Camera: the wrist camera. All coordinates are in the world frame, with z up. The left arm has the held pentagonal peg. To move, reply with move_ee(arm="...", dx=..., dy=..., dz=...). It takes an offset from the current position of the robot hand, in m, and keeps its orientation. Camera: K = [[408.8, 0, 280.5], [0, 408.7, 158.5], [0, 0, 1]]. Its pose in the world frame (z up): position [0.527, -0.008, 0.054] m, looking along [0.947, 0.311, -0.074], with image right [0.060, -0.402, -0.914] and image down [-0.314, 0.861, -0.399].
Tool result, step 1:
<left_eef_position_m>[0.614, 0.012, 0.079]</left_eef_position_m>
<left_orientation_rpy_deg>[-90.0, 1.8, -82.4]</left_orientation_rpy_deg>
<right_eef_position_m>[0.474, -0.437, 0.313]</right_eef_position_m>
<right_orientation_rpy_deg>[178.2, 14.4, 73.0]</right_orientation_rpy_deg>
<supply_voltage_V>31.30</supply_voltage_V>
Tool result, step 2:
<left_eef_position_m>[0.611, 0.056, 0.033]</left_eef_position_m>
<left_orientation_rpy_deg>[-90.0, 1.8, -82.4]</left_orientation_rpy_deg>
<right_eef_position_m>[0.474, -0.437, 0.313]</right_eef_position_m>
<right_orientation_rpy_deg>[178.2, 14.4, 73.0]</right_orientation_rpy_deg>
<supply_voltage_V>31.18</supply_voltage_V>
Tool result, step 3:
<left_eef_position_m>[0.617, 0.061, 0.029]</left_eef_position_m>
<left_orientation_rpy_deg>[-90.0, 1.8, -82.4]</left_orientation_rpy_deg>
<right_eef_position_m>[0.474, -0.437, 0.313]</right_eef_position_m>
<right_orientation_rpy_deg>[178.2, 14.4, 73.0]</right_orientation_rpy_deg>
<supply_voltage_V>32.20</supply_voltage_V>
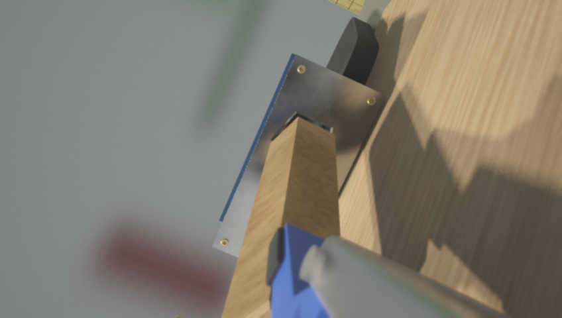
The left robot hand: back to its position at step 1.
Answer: move_ee(arm="left", dx=-0.003, dy=-0.049, dz=0.050)
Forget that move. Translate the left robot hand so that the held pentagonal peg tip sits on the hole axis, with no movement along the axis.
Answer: move_ee(arm="left", dx=0.000, dy=0.001, dz=-0.001)
